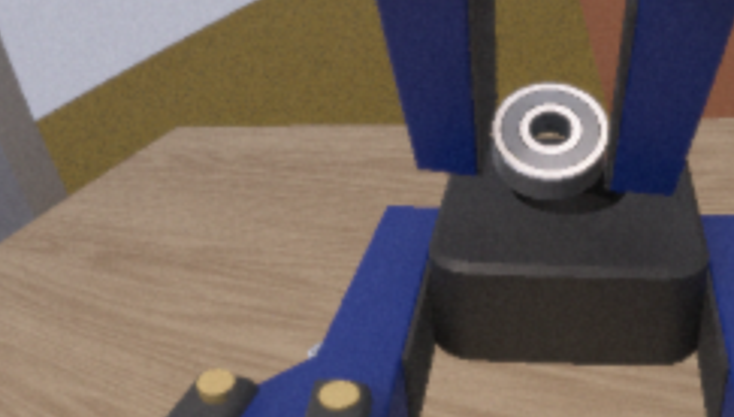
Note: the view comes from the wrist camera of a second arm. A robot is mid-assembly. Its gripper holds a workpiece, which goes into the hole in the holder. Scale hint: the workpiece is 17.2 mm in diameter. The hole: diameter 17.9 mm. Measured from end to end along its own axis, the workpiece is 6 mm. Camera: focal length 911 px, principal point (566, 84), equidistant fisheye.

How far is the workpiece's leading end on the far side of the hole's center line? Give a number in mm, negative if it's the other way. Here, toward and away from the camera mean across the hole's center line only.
-0.2
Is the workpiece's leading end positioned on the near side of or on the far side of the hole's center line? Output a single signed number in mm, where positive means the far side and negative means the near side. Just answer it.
-0.2
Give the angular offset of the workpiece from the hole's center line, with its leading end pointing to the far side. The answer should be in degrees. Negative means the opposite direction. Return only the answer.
30
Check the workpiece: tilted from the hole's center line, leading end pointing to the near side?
No
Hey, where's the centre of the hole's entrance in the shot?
(568, 185)
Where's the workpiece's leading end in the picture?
(549, 151)
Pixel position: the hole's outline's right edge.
(626, 186)
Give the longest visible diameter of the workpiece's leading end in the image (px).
114 px
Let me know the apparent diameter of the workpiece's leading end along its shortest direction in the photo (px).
94 px
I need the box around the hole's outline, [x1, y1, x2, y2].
[510, 160, 626, 214]
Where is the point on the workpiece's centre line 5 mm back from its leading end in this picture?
(550, 131)
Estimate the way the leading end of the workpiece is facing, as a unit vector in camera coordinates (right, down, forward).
[-0.04, 0.62, 0.78]
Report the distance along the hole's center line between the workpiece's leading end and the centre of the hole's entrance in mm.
6.0 mm
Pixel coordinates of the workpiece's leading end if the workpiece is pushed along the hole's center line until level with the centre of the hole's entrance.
(549, 186)
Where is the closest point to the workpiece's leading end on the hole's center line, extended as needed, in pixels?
(569, 150)
